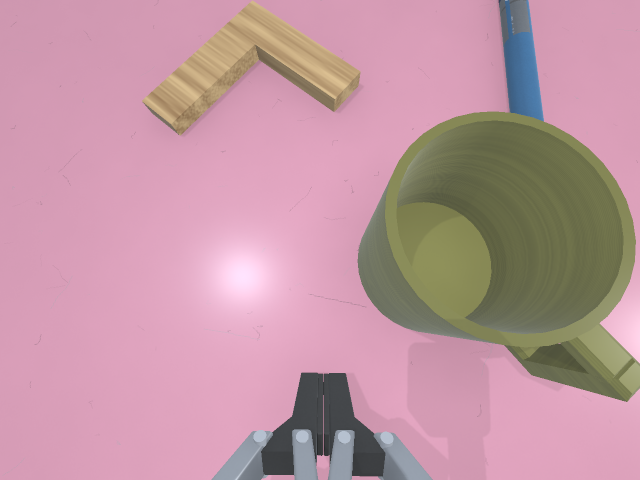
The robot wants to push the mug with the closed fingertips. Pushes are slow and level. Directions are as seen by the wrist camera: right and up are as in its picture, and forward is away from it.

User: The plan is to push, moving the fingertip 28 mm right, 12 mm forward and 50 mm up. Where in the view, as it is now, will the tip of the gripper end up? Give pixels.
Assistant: [378, 271]

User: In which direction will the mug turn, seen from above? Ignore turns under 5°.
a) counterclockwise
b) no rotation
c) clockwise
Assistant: c

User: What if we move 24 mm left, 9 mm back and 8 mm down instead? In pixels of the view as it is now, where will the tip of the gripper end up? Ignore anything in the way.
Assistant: [269, 410]
